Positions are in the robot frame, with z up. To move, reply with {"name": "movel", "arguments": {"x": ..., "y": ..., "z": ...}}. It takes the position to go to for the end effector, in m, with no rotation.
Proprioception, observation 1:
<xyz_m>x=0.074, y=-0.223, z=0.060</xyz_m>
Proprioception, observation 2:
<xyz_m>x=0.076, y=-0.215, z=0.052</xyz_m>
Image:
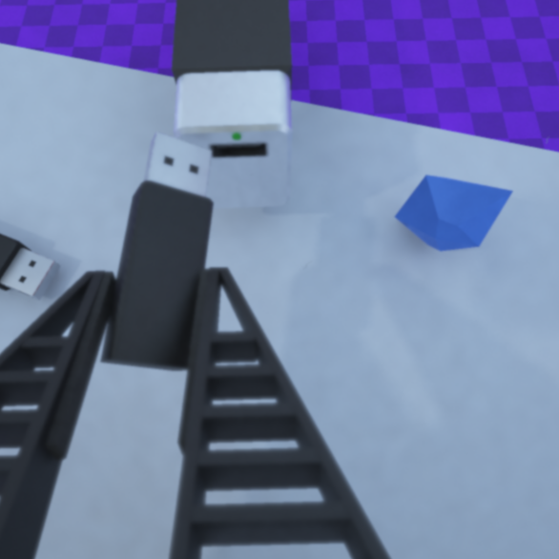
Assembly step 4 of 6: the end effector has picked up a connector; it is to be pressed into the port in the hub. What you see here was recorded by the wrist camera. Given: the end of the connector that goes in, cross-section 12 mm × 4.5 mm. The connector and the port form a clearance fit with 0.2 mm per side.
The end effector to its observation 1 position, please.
{"name": "movel", "arguments": {"x": 0.074, "y": -0.223, "z": 0.060}}

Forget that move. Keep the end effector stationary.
{"name": "movel", "arguments": {"x": 0.076, "y": -0.215, "z": 0.052}}
